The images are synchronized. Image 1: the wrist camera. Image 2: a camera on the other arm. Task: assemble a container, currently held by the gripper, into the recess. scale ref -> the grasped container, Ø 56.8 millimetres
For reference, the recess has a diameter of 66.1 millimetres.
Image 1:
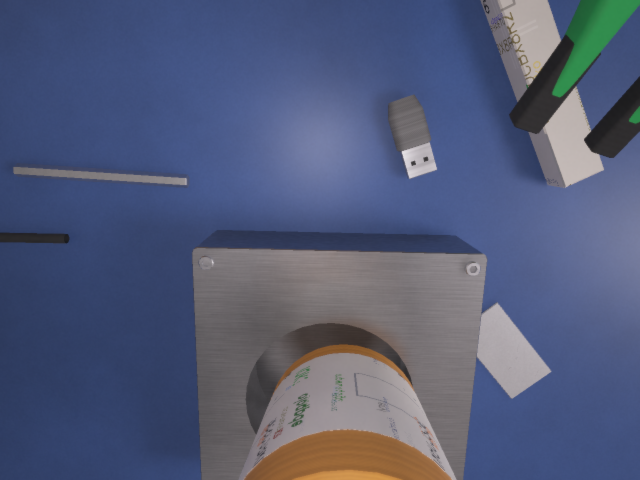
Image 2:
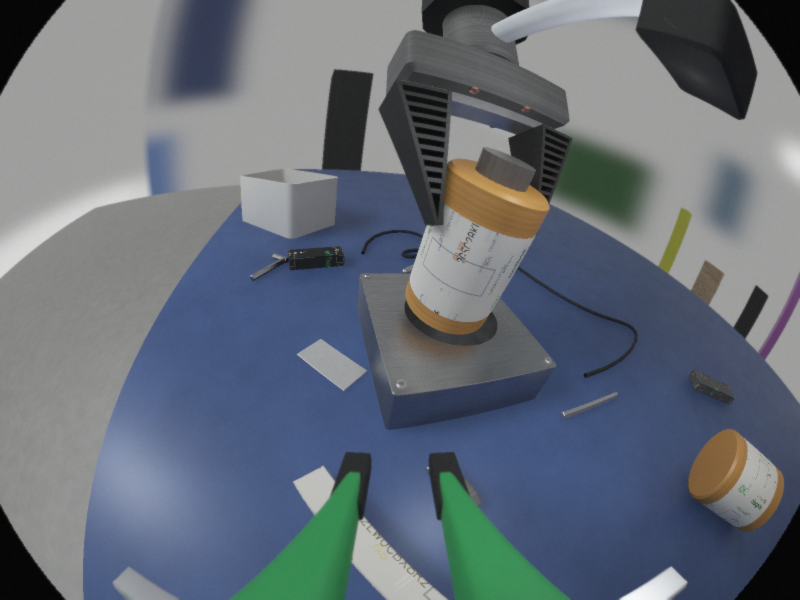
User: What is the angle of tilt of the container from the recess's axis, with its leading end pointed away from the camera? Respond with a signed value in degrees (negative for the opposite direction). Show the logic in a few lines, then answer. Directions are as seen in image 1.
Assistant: If it were straight, the container would be seen about 35° from end-on
It's seen about 23° from end-on
Its back end leans 35 - 23 = 12° nearer to the camera, so its leading end points further from the camera
So: 12

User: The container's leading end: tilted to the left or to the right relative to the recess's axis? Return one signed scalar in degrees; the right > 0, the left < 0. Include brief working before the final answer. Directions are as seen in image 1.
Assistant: Leading end at (344, 417)
30 mm back along its center line: (345, 458)
If it were straight, that would be at (349, 476)
The difference has a component of 2.9 px to the left
At about 3.22 px/mm, that's 2.9 / 3.22 = 0.9 mm
Its back end leans asin(0.9 / 30) = 2° that way, so its leading end points to the right
So: 2

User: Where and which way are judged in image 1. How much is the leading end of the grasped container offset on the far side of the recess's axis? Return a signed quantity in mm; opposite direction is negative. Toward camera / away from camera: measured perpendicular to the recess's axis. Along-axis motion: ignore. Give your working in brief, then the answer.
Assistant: Image 1: leading end at (344, 417), recess at (329, 401)
Image 2: leading end at (445, 303), recess at (452, 313)
Let g be the gap along the axis, d the offset away from image 1's camera, and s the offset to the right in image 1
s ≈ 5.2 mm
In image 1 it looks 5.8 mm out along the axis: 0.54 g + 0.84 d - 0.02 s = 5.8
In image 2 it looks 5.0 mm out along the axis: 0.84 g + 0.43 d - 0.33 s = 5.0
Solving: g = 6.6 mm, d = 2.8 mm
So: 2.8
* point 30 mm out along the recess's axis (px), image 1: (331, 454)
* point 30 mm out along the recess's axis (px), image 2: (463, 274)
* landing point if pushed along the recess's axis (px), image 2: (443, 311)
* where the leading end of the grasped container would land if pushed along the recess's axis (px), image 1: (343, 407)
